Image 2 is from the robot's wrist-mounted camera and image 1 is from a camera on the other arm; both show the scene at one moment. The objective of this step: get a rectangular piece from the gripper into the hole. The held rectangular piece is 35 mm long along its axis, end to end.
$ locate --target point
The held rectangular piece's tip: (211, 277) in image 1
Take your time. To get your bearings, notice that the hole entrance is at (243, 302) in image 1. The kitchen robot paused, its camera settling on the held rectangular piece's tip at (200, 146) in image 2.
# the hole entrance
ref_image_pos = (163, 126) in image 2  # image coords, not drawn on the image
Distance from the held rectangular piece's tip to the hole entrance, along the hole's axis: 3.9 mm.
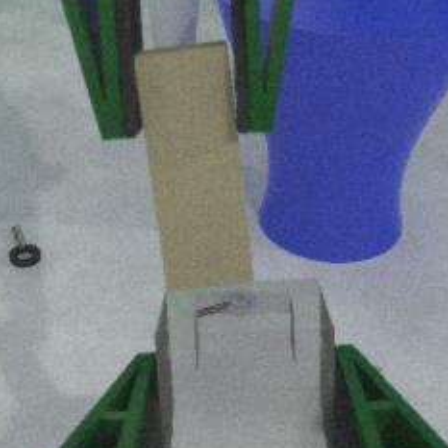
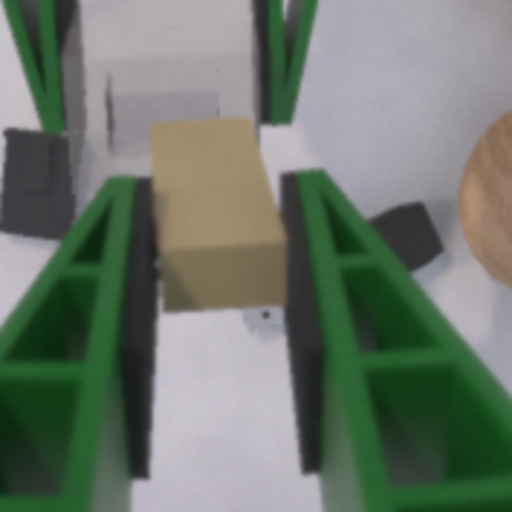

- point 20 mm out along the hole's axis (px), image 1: (238, 174)
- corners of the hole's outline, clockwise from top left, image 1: (196, 293), (289, 289), (294, 312), (193, 316)
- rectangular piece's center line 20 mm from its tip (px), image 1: (194, 150)
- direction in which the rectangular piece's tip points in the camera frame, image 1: [0.13, 0.96, 0.23]
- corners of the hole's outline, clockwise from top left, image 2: (105, 95), (218, 92), (220, 156), (109, 159)
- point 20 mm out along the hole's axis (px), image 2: (159, 198)
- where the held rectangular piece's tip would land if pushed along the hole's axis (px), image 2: (200, 134)
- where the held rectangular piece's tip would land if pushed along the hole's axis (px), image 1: (212, 301)
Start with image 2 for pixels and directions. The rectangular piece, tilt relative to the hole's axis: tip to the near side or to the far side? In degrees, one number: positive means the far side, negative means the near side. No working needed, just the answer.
+3
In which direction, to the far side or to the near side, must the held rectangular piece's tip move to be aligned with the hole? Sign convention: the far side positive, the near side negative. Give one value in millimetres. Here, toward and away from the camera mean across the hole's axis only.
-0.9
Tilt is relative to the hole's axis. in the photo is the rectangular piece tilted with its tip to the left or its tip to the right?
left
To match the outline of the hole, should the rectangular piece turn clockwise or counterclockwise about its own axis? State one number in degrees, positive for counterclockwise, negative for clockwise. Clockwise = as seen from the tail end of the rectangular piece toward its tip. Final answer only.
0
